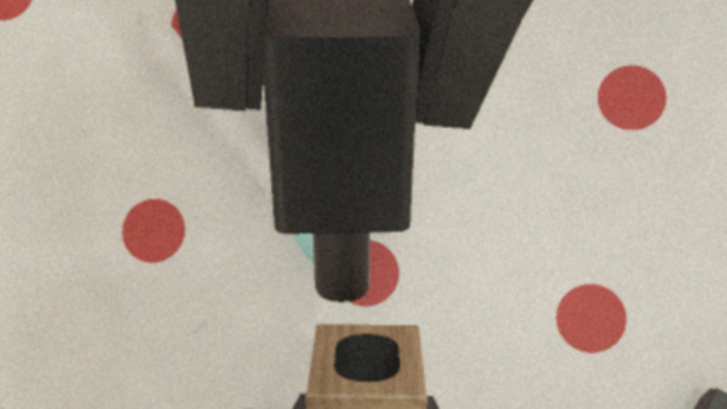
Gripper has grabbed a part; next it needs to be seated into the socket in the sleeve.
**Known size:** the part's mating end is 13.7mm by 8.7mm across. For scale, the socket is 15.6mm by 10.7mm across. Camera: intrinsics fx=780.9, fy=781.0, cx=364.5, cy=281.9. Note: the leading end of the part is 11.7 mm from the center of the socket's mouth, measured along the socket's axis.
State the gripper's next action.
Swing the part's back end 11.0° further from the camera, pivoting on its leading end. Roll it 3.2° clockwise, as seen from its back end. Shift the part 4 mm to the right and 5 mm nearer to the camera. Then guide it straight in.

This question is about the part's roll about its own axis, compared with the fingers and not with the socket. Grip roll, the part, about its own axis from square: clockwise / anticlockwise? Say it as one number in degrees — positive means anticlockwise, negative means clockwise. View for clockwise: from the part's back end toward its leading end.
-2.4

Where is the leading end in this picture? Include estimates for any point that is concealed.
[341, 278]

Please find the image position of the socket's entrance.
[367, 356]

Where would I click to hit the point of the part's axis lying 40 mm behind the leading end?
[338, 30]

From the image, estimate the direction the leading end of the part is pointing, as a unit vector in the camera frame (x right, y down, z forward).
[-0.01, 0.81, 0.59]

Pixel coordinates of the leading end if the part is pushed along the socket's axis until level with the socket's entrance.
[341, 341]
